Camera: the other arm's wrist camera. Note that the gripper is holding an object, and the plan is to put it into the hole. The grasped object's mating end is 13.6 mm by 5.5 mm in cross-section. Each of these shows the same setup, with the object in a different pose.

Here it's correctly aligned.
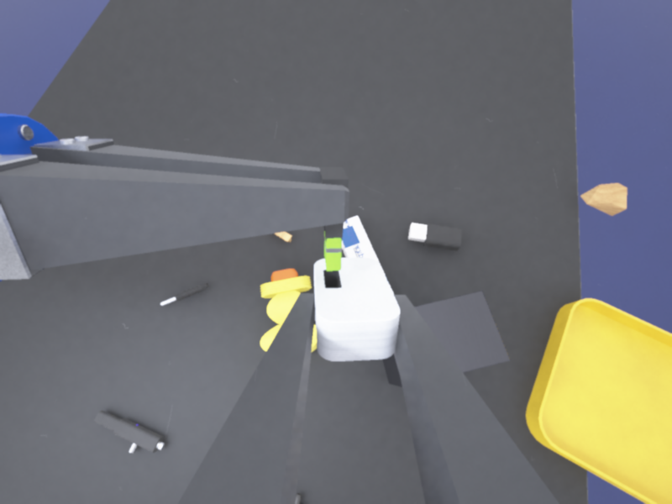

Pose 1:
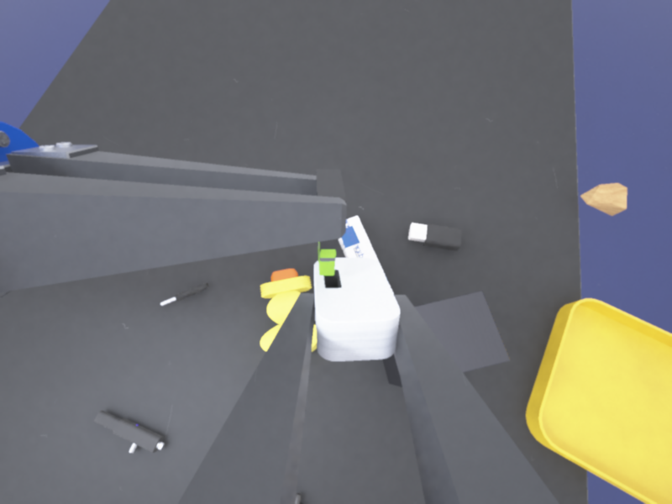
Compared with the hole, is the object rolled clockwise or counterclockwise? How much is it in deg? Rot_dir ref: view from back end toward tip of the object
0 degrees
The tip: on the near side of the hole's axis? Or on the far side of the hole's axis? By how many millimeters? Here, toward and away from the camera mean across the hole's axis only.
0 mm
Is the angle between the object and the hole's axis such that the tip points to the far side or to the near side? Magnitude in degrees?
16 degrees to the far side
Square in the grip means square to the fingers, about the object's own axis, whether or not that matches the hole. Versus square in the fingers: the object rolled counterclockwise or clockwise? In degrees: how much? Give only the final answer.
0 degrees
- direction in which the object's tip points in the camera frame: [-0.05, 0.76, 0.65]

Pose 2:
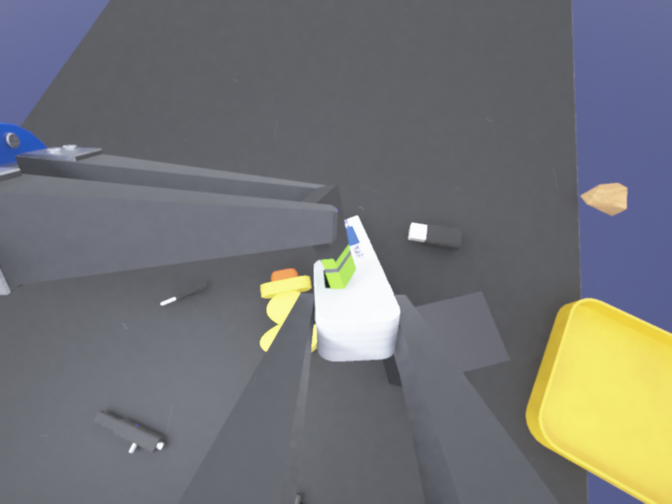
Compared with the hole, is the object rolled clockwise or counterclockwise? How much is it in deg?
28 degrees clockwise
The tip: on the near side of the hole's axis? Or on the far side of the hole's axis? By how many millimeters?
3 mm to the near side
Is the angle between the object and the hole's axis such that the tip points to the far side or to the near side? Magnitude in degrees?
0 degrees
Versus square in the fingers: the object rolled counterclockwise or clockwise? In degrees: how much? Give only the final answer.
28 degrees clockwise
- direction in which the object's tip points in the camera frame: [0.29, 0.87, 0.40]

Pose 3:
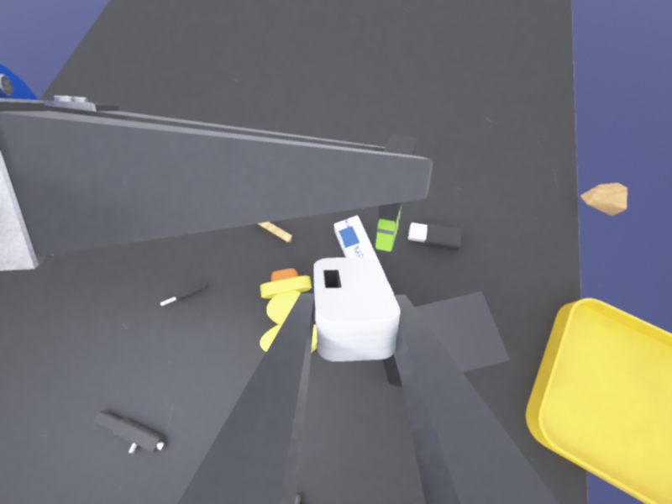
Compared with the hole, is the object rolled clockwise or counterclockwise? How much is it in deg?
22 degrees clockwise
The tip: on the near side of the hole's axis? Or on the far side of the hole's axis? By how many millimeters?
0 mm
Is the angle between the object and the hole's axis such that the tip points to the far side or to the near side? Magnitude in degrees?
16 degrees to the far side
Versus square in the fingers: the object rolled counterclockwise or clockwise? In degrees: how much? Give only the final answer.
31 degrees clockwise
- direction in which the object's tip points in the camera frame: [0.00, 0.76, 0.65]

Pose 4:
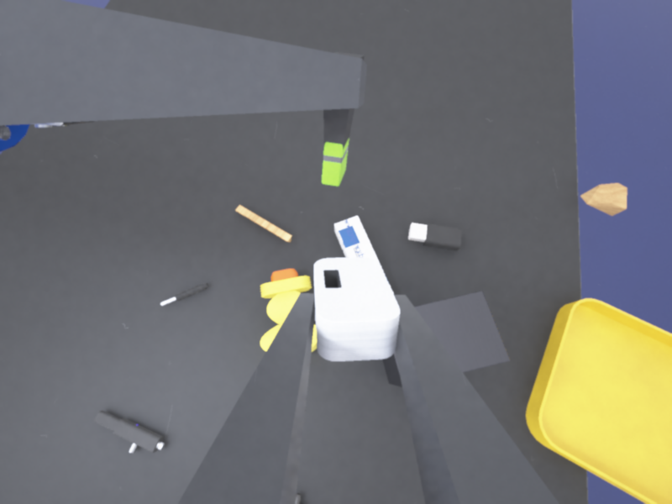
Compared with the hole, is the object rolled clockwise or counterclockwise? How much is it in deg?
14 degrees clockwise
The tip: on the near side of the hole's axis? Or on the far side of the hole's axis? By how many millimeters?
5 mm to the near side
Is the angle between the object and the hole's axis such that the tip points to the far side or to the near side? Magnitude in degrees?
10 degrees to the far side
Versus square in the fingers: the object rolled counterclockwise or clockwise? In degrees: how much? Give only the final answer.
14 degrees clockwise
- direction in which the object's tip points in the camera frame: [-0.09, 0.82, 0.57]

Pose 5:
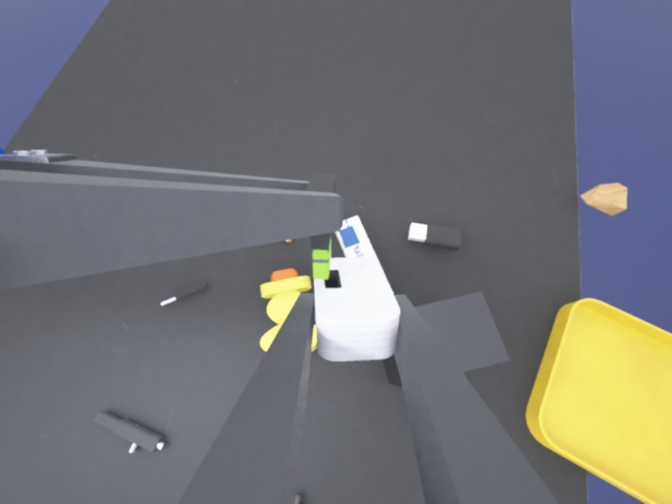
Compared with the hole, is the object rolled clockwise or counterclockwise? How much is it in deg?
8 degrees clockwise
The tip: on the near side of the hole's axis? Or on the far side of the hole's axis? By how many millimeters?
1 mm to the near side
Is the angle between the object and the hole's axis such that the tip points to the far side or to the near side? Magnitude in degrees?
8 degrees to the far side
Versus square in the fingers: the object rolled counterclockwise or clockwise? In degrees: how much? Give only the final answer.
16 degrees clockwise
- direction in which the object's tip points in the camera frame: [-0.01, 0.84, 0.54]

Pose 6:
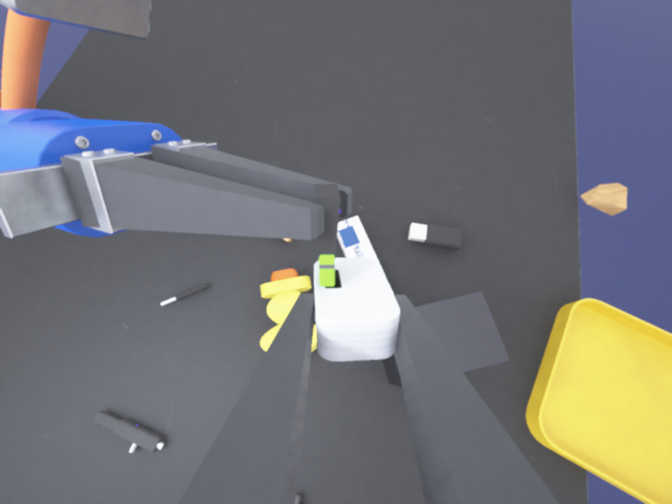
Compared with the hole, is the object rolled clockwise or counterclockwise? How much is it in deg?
1 degree clockwise
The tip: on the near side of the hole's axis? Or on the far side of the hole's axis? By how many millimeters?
2 mm to the near side
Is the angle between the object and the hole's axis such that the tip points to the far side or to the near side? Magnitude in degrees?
1 degree to the near side
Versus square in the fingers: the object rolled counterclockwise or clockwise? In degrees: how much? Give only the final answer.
30 degrees counterclockwise
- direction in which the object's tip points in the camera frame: [-0.01, 0.92, 0.40]

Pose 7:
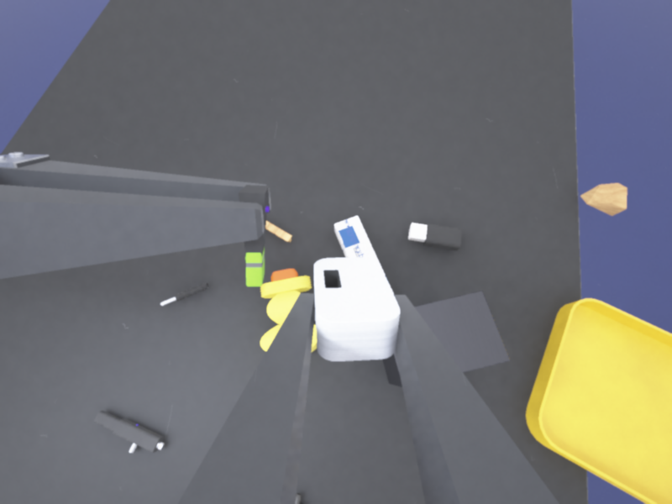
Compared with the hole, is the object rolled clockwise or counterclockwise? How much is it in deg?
3 degrees counterclockwise
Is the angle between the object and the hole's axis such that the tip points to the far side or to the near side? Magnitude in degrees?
7 degrees to the near side
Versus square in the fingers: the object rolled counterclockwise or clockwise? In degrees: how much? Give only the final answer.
2 degrees counterclockwise
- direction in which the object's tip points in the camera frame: [-0.06, 0.95, 0.30]
